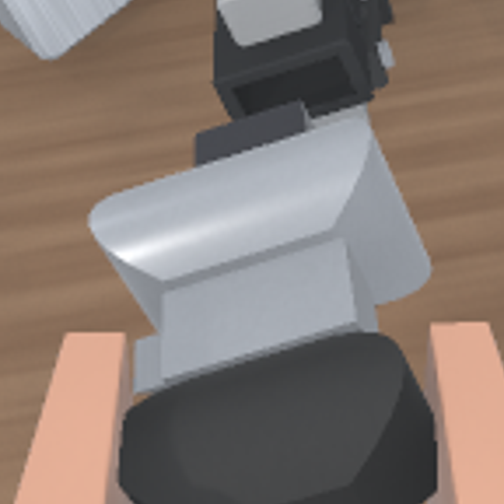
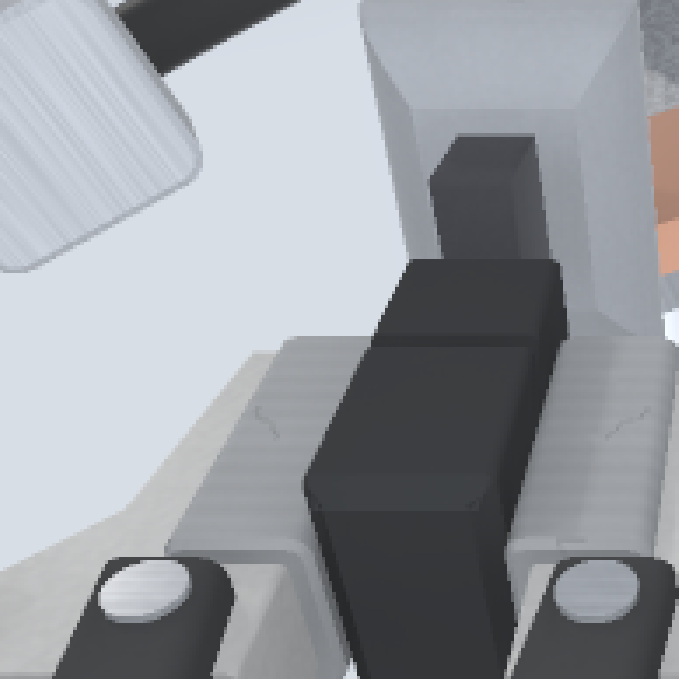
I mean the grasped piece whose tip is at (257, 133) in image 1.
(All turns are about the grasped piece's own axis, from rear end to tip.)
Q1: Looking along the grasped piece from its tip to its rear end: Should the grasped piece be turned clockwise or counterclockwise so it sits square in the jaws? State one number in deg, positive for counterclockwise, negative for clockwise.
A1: 19
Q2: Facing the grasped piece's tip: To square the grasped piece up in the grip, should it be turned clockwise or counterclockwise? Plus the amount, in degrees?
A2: counterclockwise, 19°
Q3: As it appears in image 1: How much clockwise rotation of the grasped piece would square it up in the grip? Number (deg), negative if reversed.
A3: 19
